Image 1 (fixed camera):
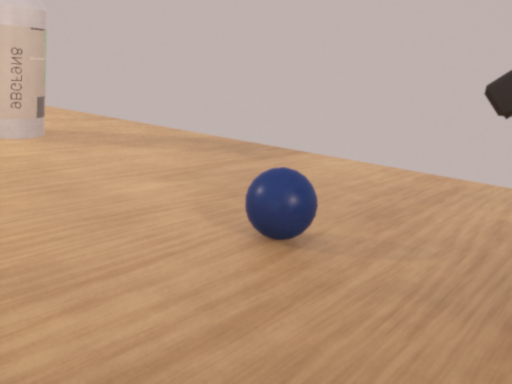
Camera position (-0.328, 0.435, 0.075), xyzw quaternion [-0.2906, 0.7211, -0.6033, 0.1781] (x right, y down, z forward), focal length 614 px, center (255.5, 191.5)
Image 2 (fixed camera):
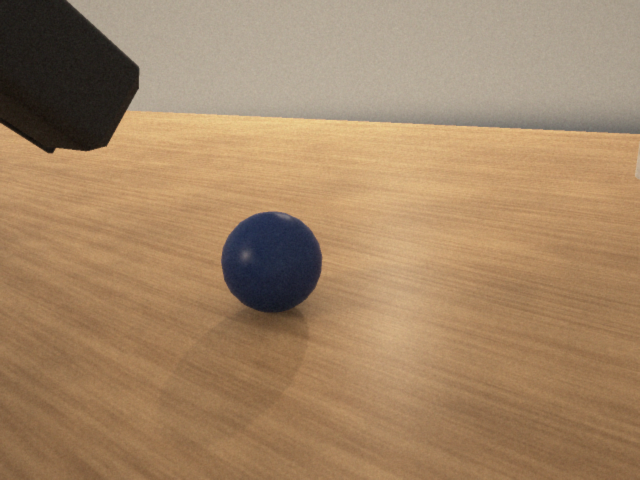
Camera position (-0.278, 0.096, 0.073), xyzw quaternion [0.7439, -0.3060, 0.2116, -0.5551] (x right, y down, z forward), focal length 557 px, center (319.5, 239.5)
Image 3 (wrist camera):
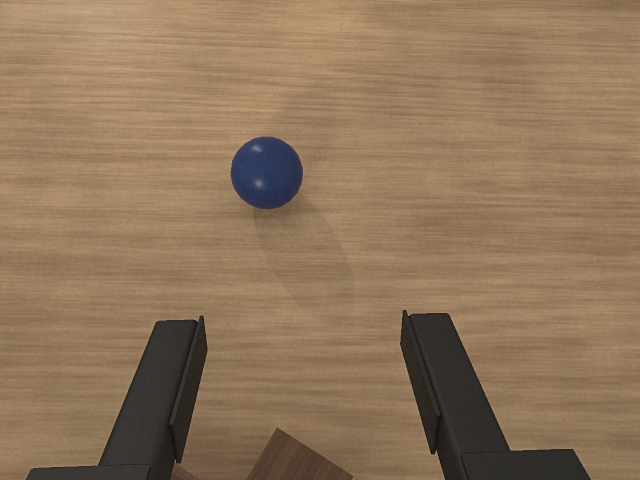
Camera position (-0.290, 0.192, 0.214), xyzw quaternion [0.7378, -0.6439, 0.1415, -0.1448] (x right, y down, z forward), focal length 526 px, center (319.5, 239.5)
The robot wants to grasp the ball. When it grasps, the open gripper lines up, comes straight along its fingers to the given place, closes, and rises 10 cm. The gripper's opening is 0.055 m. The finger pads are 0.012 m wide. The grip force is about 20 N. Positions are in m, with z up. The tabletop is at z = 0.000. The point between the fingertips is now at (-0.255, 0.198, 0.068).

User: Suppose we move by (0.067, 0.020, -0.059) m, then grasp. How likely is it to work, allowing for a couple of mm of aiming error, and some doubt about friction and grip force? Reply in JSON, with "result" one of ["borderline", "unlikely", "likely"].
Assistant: {"result": "borderline"}

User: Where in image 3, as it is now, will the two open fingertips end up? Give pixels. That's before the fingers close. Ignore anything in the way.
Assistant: (216, 207) and (343, 205)

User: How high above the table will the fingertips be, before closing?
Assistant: 0.009 m

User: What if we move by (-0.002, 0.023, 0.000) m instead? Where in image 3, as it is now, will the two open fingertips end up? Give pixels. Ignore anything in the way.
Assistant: (125, 329) and (321, 323)

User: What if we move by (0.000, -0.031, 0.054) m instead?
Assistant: (319, 286) and (613, 279)
